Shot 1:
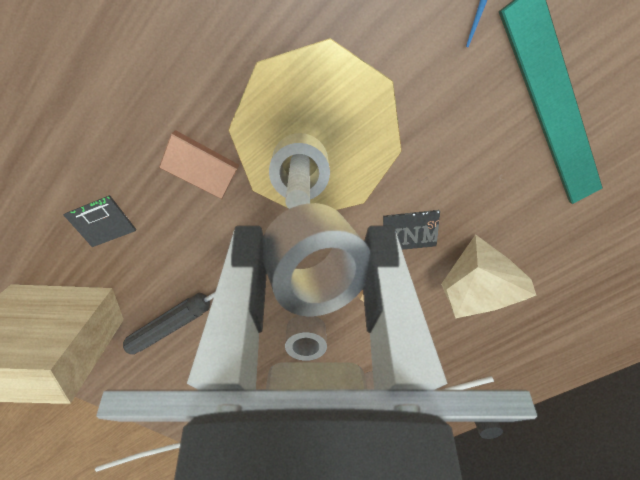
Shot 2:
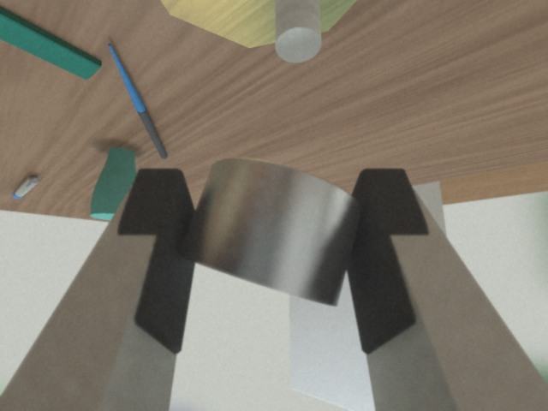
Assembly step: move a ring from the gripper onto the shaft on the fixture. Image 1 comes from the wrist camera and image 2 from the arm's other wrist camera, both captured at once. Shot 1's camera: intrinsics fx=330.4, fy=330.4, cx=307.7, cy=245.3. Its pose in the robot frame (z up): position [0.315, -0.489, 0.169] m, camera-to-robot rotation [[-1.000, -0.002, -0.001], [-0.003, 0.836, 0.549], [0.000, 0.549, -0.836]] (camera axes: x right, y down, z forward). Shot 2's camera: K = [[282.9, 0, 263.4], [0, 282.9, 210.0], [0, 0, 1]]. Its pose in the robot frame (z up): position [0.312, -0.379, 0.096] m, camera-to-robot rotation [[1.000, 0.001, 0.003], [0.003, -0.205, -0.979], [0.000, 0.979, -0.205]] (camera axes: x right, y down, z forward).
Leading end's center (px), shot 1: (306, 244)
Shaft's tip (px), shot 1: (297, 201)
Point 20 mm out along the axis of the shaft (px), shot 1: (296, 226)
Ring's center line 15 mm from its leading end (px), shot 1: (321, 272)
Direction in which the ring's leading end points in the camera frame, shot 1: [-0.30, -0.52, 0.80]
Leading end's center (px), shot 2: (284, 192)
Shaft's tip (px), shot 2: (298, 46)
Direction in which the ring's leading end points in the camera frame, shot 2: [0.30, -0.93, 0.19]
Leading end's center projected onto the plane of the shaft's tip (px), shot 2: (281, 48)
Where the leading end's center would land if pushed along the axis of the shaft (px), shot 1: (306, 200)

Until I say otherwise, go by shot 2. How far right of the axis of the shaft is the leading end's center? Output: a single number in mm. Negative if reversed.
-3.5

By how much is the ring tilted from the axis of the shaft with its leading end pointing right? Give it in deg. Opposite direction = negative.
+17

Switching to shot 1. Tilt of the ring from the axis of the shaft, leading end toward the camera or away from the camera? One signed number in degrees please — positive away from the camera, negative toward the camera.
+1
